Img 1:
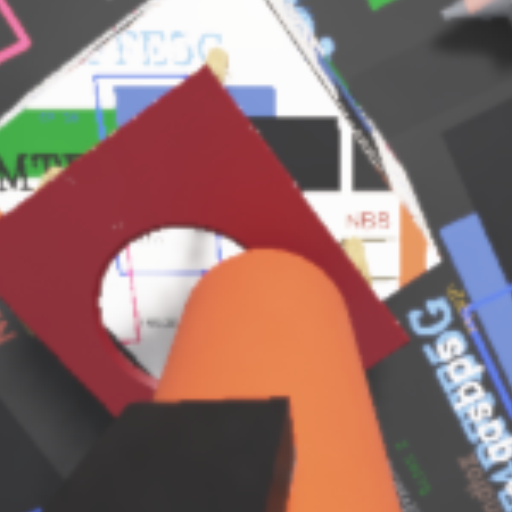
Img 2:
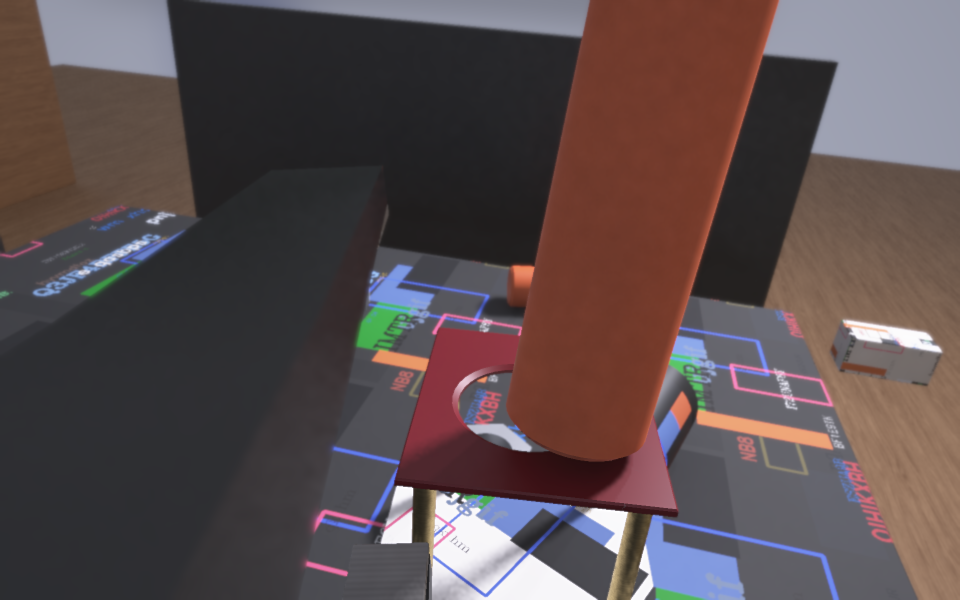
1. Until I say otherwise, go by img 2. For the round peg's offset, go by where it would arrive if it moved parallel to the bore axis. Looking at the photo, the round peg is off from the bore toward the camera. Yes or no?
Yes
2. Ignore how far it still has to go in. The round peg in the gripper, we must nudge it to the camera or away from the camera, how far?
Away from the camera, 9.1 mm.
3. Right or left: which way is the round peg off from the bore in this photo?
It's off to the right.
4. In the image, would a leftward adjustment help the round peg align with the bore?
Yes
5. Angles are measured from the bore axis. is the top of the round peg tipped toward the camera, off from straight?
no
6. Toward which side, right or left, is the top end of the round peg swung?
right
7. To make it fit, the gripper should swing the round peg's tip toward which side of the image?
Right
